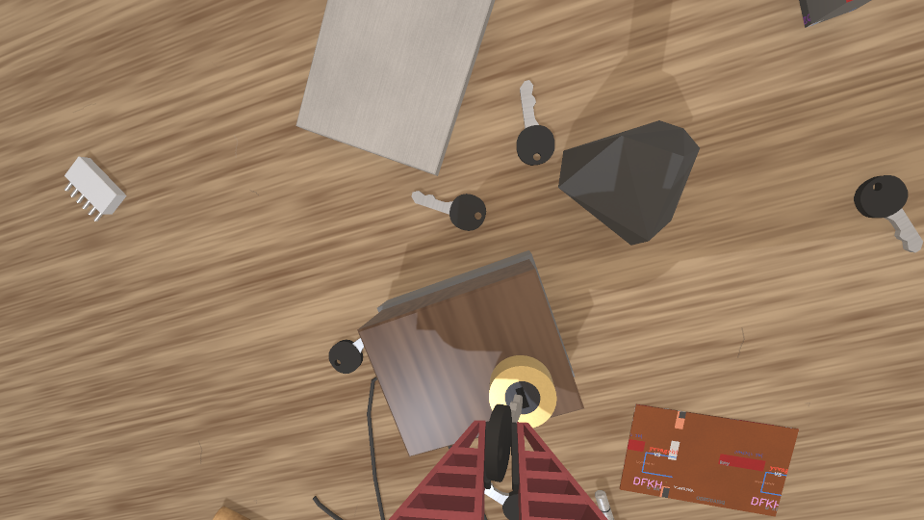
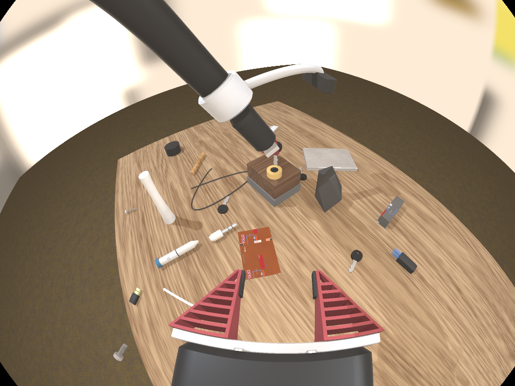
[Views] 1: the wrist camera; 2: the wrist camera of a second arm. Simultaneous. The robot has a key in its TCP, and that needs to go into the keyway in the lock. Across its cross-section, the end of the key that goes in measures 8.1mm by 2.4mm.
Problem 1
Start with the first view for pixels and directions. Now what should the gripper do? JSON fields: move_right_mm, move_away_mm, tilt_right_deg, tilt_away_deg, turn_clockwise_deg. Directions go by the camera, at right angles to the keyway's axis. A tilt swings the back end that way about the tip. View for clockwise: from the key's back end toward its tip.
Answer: {"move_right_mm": 1.3, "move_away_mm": 3.6, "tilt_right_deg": 12, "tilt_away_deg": 8, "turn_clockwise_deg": -19}
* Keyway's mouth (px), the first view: [522, 397]
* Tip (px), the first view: [519, 399]
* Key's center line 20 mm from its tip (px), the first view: [508, 422]
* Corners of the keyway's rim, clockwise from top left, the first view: [515, 389], [522, 386], [529, 406], [522, 408]
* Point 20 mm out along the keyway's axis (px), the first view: [525, 427]
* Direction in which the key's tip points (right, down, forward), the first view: [0.33, -0.02, 0.94]
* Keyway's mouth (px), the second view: [274, 169]
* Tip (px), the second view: [275, 165]
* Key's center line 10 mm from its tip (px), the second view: [275, 159]
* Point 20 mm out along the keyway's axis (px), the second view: [274, 160]
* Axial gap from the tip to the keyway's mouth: 7.8 mm
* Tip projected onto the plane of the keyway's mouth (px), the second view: [275, 168]
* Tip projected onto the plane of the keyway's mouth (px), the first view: [518, 389]
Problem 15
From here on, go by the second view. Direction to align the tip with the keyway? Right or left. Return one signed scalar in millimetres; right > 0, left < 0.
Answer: -2.6
